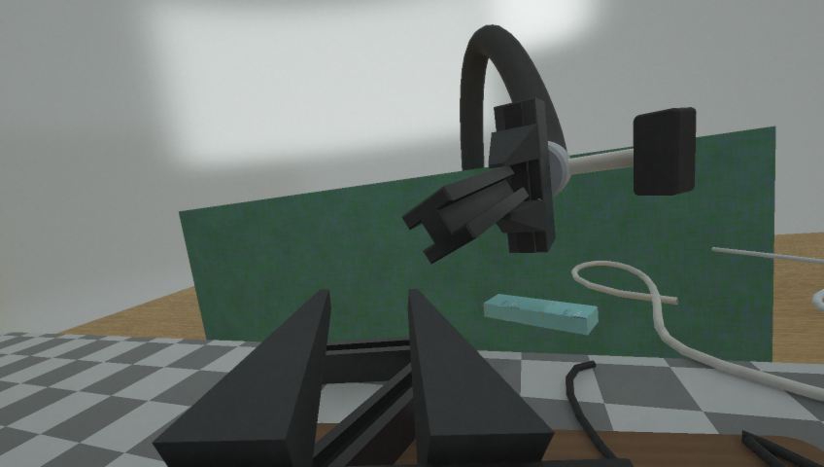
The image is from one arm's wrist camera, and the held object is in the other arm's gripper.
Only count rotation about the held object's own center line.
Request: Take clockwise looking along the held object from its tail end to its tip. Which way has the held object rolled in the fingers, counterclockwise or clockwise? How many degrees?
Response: 27° clockwise
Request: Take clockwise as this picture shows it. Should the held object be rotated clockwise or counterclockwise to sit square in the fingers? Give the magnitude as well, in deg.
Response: 27° clockwise
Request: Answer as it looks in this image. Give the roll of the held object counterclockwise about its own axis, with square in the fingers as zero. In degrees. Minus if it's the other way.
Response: 27
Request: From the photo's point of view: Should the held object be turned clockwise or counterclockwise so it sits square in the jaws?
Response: clockwise
